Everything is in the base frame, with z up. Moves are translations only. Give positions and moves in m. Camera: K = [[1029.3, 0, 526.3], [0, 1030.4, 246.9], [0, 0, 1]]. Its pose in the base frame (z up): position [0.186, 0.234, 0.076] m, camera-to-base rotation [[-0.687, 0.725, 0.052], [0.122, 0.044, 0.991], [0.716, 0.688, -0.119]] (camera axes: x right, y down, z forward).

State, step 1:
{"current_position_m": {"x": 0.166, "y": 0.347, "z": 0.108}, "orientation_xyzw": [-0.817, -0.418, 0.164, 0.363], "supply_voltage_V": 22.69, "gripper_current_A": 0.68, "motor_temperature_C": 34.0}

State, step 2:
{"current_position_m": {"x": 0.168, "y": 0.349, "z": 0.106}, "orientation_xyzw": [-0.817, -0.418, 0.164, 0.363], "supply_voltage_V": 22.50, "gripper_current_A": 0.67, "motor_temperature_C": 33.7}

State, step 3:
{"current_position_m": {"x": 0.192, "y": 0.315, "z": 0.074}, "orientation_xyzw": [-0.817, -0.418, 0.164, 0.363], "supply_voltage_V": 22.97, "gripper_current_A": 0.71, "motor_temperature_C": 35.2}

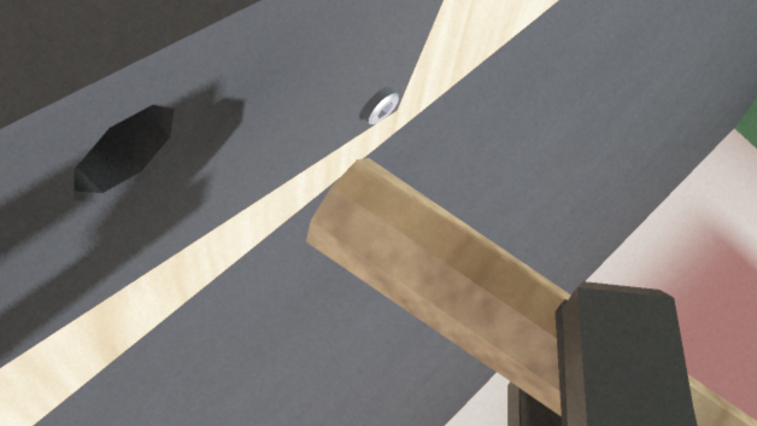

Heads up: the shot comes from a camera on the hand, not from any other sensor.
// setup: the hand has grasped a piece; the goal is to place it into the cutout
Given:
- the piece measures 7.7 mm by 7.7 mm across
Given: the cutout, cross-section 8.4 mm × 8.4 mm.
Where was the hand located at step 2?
{"x": 0.168, "y": 0.349, "z": 0.106}

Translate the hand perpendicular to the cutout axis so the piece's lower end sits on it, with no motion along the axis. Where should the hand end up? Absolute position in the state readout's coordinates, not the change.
{"x": 0.199, "y": 0.307, "z": 0.074}

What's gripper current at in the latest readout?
0.71 A
